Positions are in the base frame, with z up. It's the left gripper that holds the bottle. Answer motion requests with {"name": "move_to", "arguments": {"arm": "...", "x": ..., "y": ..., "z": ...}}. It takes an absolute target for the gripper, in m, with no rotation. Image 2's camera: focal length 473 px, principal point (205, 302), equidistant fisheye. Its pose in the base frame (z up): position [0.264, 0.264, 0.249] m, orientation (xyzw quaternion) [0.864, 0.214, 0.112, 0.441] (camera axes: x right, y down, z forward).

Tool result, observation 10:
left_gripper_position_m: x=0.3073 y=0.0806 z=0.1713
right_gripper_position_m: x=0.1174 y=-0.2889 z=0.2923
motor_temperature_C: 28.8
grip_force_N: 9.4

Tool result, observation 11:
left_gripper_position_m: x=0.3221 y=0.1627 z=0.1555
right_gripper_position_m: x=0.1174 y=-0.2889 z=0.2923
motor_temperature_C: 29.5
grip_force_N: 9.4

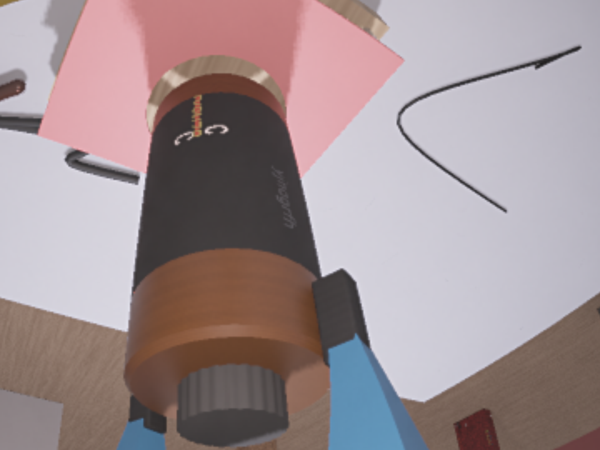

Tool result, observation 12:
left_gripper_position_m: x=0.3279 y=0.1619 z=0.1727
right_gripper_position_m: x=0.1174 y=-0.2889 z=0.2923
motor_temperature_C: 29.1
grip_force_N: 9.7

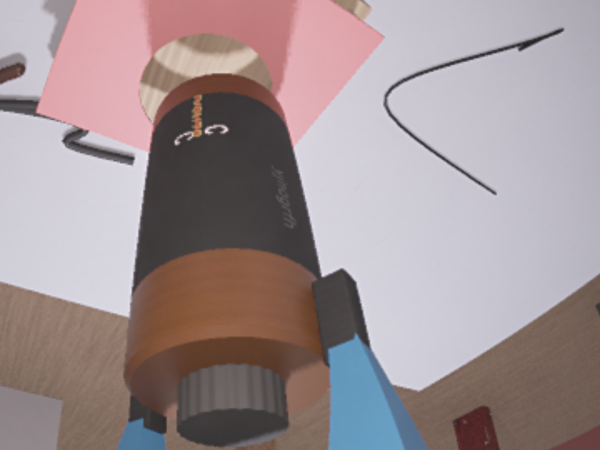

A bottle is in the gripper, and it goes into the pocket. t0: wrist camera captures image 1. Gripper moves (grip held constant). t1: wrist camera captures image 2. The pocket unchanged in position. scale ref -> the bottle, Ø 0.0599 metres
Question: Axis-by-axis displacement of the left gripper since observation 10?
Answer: x=0.0206 y=0.0813 z=0.0014

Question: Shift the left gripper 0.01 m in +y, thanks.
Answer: {"name": "move_to", "arguments": {"arm": "left", "x": 0.3279, "y": 0.1719, "z": 0.1727}}
